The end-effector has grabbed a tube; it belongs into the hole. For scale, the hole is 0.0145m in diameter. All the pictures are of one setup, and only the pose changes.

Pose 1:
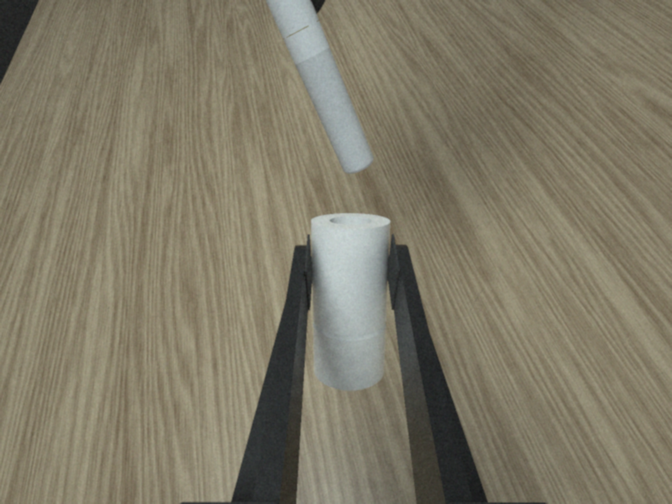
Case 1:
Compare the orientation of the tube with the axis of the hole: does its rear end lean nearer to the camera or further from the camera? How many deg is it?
Nearer, 17.5 degrees

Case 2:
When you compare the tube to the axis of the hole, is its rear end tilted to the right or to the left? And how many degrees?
Left, 23.2 degrees

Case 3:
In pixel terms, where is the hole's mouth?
(350, 220)

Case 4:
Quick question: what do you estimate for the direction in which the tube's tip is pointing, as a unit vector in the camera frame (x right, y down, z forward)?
[0.41, 0.77, 0.49]

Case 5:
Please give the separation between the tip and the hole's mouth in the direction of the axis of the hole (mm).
17.5 mm

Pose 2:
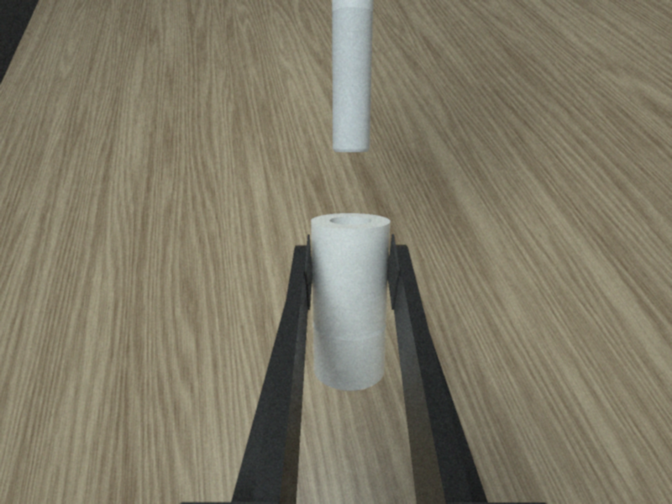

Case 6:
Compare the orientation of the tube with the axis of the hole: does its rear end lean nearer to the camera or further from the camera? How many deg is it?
0.0 degrees

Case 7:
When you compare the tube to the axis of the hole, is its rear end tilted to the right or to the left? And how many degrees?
0.0 degrees

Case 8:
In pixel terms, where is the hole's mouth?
(350, 220)

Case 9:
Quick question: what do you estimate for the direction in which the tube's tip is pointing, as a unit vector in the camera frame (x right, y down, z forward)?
[0.00, 0.96, 0.28]

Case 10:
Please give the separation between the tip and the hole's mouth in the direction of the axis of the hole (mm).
22.9 mm

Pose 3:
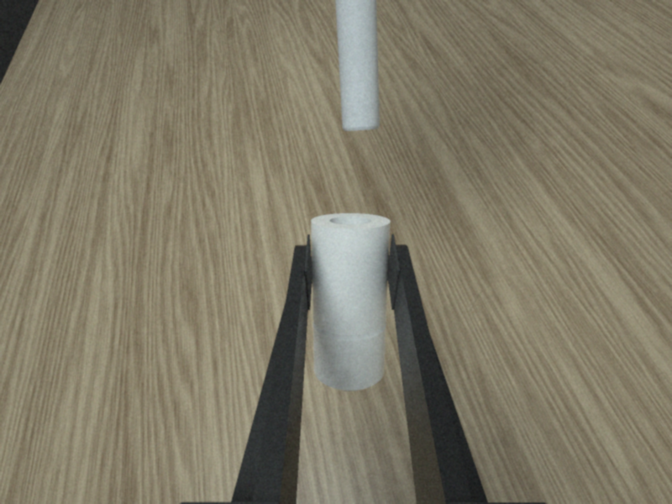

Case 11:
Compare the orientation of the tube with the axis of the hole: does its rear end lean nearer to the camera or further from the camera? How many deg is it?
Nearer, 2.6 degrees

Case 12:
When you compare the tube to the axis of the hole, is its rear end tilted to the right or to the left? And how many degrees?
Left, 3.5 degrees

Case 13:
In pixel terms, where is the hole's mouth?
(350, 220)

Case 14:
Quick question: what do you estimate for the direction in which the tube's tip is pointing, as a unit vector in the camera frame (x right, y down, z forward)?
[0.06, 0.95, 0.32]

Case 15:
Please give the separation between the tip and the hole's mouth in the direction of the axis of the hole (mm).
29.7 mm

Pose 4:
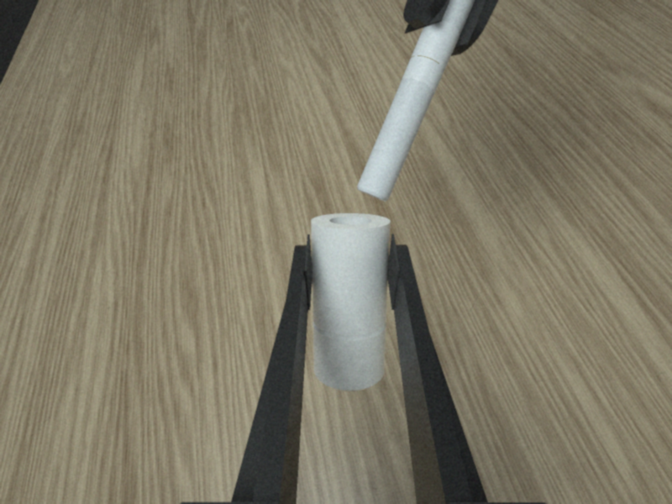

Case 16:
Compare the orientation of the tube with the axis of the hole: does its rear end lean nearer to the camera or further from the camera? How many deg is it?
Further, 10.0 degrees

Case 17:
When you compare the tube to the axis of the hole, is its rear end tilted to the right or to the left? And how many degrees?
Right, 22.1 degrees

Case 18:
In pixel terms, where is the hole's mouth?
(350, 220)

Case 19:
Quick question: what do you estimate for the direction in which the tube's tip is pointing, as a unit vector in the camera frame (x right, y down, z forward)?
[-0.39, 0.91, 0.12]

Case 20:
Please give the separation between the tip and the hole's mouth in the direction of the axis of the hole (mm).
7.7 mm

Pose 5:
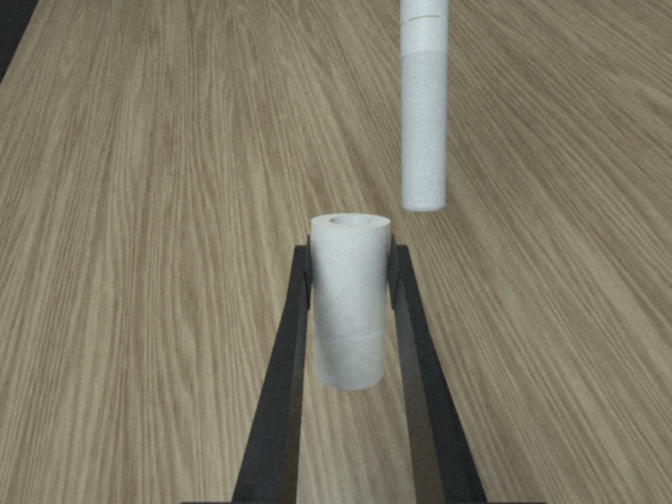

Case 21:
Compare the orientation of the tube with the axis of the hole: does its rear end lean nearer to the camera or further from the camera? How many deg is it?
Further, 4.9 degrees

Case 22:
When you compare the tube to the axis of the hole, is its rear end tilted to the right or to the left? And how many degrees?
Left, 3.0 degrees

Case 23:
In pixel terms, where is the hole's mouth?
(350, 220)

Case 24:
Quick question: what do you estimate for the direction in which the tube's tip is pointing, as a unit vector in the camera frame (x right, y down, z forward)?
[0.04, 0.98, 0.19]

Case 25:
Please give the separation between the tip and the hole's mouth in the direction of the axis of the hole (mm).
7.6 mm

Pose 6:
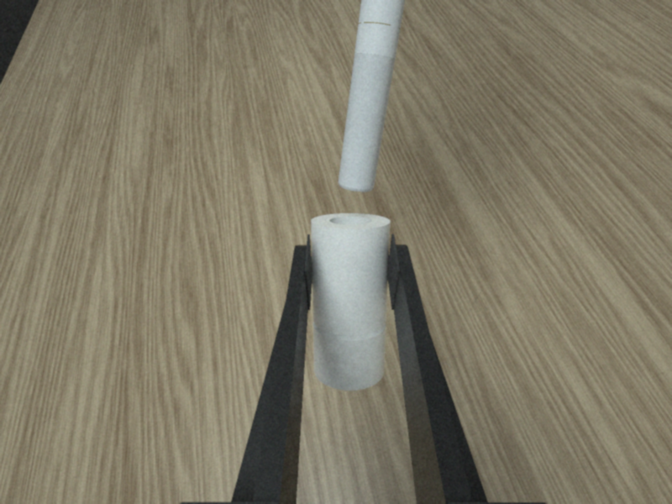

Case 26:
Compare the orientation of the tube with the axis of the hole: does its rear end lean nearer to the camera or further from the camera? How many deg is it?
Nearer, 6.0 degrees

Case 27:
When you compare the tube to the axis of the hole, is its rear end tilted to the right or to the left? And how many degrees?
Right, 7.5 degrees

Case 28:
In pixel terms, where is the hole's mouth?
(350, 220)

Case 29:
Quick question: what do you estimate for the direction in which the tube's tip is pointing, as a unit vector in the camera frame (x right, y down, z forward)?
[-0.13, 0.92, 0.38]

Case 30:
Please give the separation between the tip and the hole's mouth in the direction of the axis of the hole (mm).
11.2 mm
